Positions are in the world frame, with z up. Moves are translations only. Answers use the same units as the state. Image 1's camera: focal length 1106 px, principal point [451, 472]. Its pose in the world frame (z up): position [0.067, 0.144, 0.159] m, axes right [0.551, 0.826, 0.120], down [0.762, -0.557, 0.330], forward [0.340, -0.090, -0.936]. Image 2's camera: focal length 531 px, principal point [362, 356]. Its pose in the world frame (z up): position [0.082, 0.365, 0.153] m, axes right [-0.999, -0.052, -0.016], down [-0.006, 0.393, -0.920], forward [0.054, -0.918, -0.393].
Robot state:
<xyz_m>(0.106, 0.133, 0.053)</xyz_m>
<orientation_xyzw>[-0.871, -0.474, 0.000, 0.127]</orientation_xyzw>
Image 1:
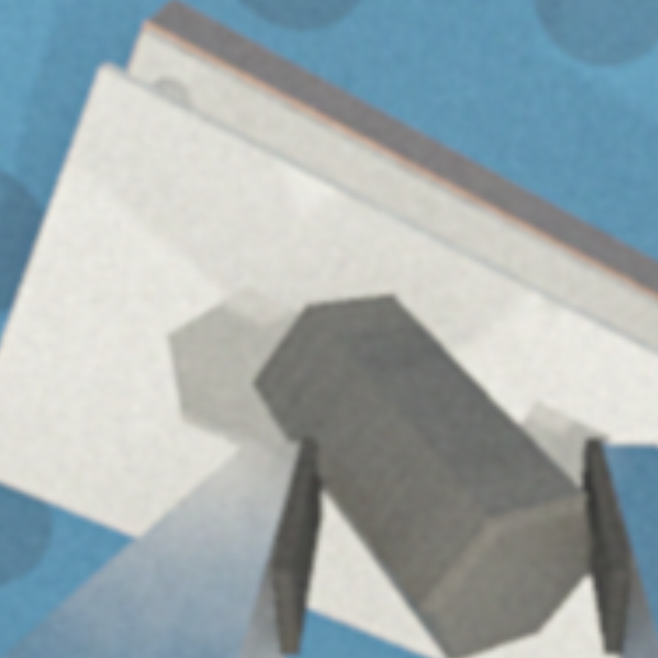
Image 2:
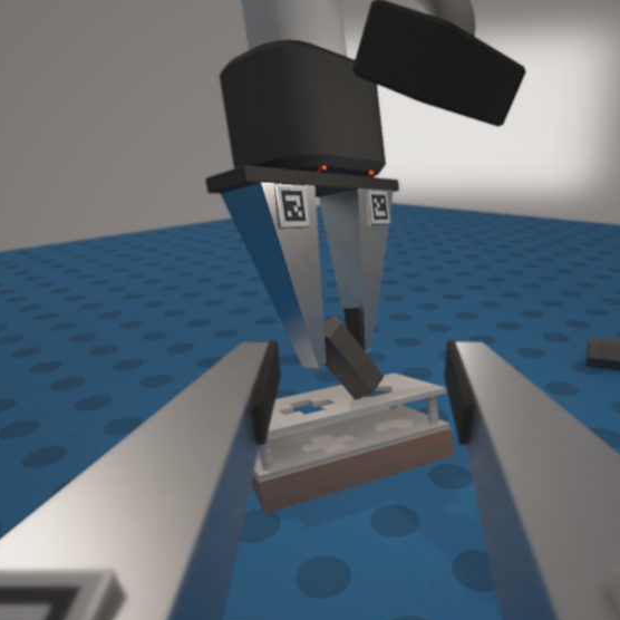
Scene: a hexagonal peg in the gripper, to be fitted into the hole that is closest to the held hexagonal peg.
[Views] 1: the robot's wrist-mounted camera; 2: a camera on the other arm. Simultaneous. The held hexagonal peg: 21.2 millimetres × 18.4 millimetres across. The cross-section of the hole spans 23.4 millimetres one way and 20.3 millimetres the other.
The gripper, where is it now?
(0.106, 0.133, 0.053)
